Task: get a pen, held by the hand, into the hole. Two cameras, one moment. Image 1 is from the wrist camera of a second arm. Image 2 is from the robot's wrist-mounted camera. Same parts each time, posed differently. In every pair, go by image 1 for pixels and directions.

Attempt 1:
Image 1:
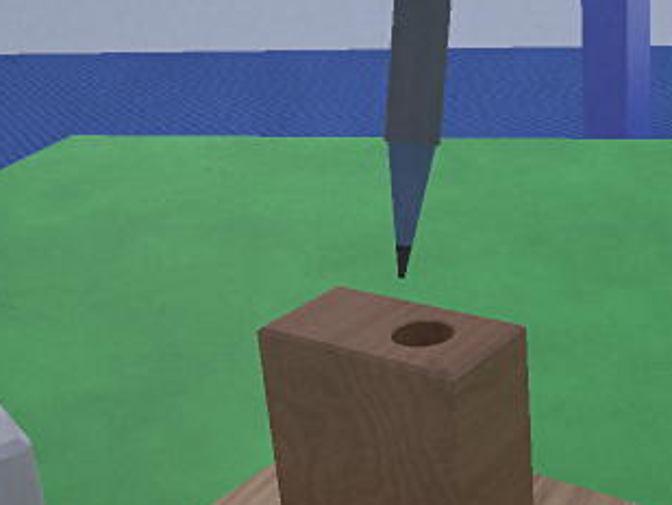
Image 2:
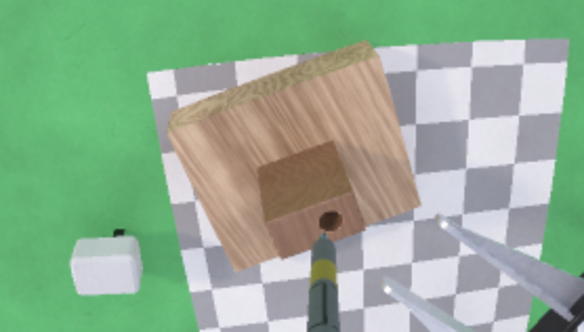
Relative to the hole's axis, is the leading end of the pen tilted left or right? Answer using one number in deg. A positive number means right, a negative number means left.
-9

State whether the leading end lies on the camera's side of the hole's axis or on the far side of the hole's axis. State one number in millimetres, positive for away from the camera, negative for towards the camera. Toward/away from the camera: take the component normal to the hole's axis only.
3.6

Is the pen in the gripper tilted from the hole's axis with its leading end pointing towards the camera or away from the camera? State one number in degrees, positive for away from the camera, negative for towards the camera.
-17

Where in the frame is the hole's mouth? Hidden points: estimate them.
(422, 332)

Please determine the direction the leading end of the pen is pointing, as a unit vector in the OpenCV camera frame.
[-0.08, 0.99, 0.08]

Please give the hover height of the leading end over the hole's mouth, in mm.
8.9 mm

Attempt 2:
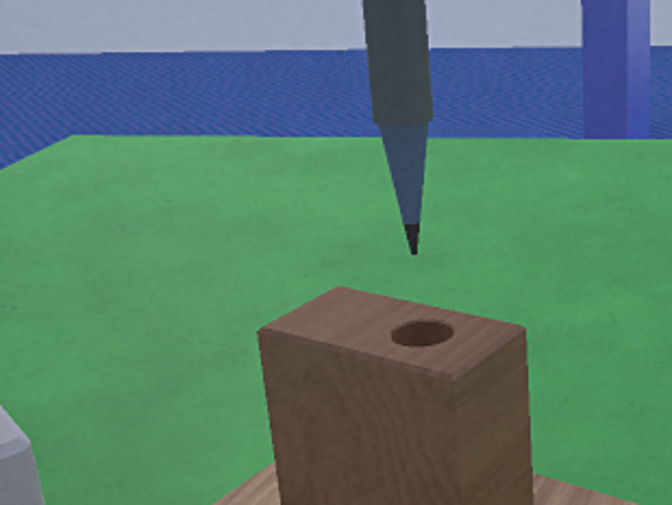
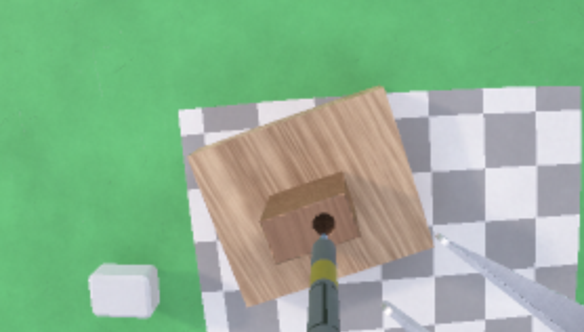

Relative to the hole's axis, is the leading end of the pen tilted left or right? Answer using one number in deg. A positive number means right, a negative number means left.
0

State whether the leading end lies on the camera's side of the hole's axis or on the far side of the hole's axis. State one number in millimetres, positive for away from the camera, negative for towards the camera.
-0.2

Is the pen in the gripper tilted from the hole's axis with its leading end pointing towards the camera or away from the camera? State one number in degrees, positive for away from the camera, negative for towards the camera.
0

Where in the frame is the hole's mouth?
(422, 332)

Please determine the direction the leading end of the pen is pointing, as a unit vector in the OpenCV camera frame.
[0.06, 0.93, 0.37]

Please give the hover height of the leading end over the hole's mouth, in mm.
14.7 mm

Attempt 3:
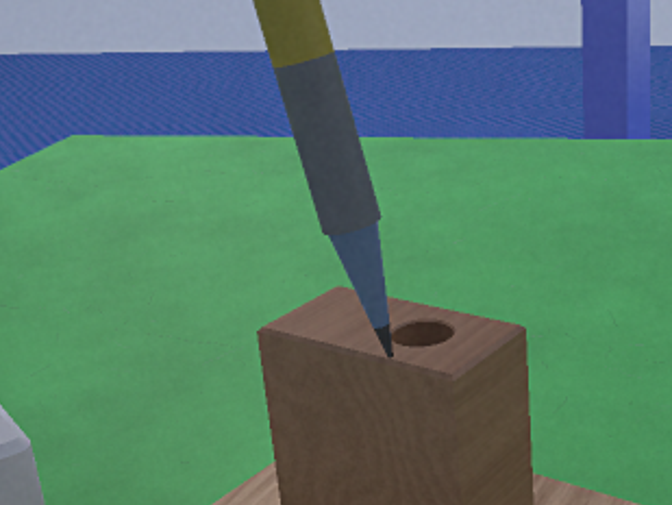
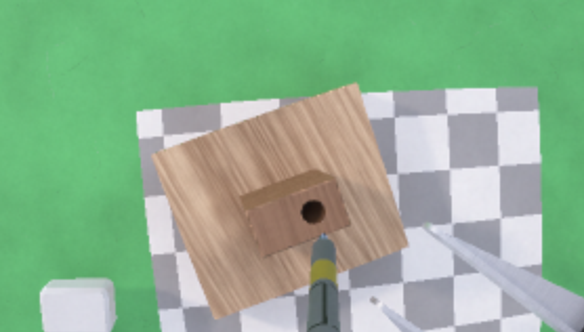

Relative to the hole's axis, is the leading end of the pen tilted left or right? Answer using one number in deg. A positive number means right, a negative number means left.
10

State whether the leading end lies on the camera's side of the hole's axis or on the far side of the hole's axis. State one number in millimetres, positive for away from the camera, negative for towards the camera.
-9.0

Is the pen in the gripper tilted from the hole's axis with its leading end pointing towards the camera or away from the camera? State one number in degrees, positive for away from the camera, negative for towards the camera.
-5

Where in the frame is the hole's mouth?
(422, 332)

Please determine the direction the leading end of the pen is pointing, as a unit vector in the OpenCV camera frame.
[0.25, 0.93, 0.28]

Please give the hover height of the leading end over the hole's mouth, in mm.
0.3 mm

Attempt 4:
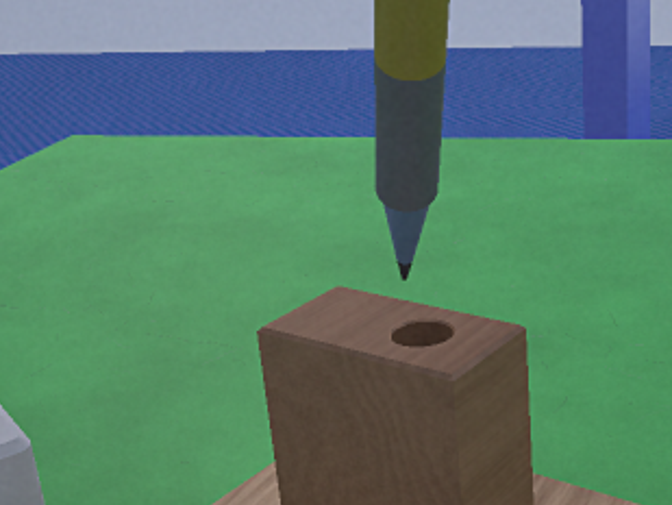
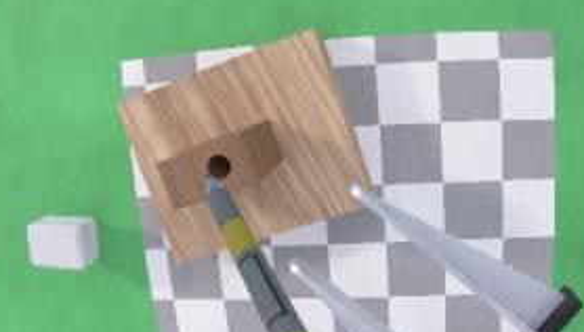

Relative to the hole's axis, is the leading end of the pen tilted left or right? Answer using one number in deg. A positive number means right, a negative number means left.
-4

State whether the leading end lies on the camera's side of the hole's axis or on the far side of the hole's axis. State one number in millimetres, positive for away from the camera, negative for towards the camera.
1.3

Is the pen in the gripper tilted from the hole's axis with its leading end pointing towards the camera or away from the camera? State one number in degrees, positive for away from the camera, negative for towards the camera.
31

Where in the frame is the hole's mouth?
(422, 332)

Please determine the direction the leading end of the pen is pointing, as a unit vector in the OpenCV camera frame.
[-0.06, 0.61, 0.79]

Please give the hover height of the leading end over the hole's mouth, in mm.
9.9 mm

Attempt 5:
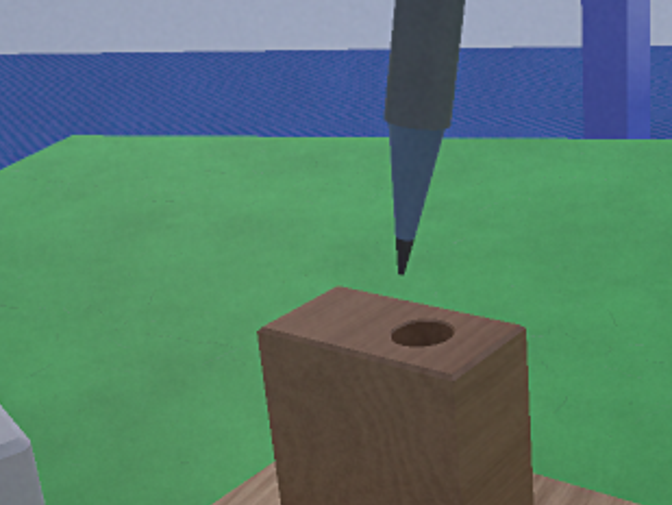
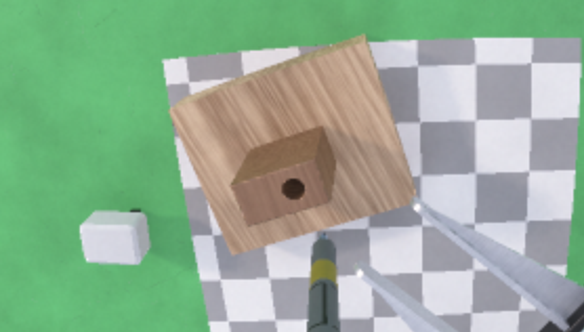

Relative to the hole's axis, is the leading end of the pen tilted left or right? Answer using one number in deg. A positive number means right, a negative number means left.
-10

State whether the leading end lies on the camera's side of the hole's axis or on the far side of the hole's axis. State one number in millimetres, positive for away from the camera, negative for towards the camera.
-20.0

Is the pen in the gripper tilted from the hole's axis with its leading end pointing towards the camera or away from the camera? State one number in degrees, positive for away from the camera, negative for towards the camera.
-2

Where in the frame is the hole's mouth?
(422, 332)

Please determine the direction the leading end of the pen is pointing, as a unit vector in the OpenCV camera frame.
[-0.12, 0.94, 0.32]

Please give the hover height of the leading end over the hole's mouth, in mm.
19.1 mm
